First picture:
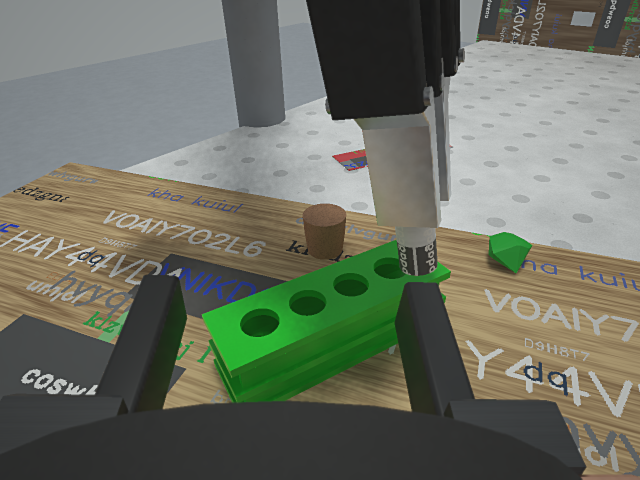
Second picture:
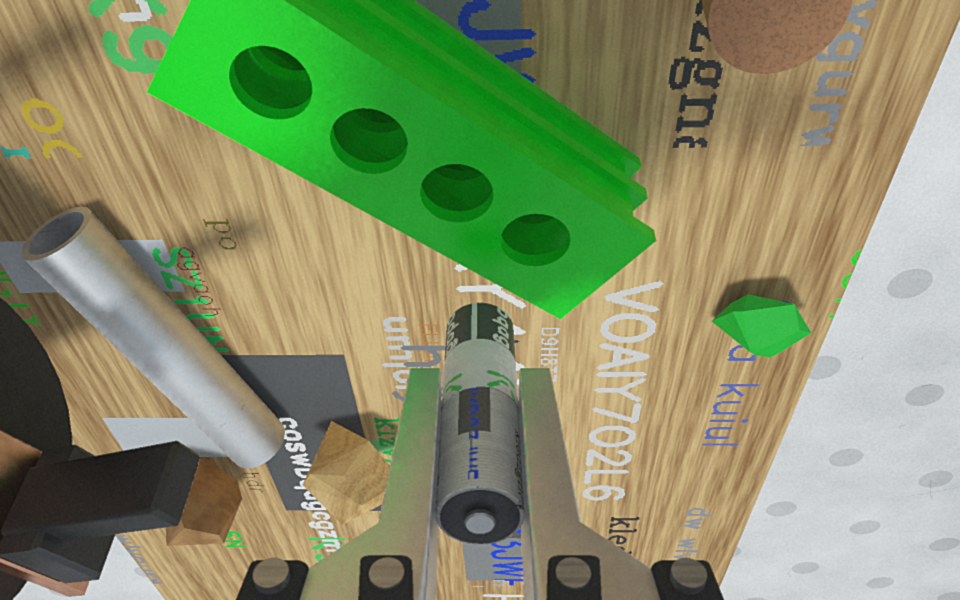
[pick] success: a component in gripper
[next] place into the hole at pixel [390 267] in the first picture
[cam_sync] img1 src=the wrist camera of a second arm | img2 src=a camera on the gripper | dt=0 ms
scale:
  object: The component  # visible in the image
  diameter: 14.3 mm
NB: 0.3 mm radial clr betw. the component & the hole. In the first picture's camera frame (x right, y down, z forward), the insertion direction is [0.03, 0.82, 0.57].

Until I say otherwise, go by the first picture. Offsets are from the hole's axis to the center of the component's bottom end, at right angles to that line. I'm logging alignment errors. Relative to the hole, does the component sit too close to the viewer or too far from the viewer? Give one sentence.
It sits too close to the viewer.
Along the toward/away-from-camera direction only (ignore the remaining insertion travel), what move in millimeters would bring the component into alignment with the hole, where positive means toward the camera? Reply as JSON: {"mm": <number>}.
{"mm": -13.7}
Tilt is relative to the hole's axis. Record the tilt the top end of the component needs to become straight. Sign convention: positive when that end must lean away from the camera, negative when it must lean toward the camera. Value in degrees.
-4°
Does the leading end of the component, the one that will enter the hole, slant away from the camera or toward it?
toward
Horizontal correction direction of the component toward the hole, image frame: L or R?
L
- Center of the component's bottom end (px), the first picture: x=418, y=265
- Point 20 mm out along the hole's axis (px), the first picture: x=393, y=229
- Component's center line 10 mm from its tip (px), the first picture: x=416, y=243
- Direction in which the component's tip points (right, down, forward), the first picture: [0.19, 0.86, 0.48]
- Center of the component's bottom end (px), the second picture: x=480, y=328
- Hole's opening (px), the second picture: x=535, y=240
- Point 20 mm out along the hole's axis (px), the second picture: x=537, y=309
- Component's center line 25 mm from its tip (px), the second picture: x=480, y=410
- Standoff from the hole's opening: 1.34 cm
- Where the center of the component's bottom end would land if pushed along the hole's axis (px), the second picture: x=481, y=284
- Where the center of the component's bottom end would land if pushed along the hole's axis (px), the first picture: x=415, y=292
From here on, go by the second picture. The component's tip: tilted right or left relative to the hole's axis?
Left
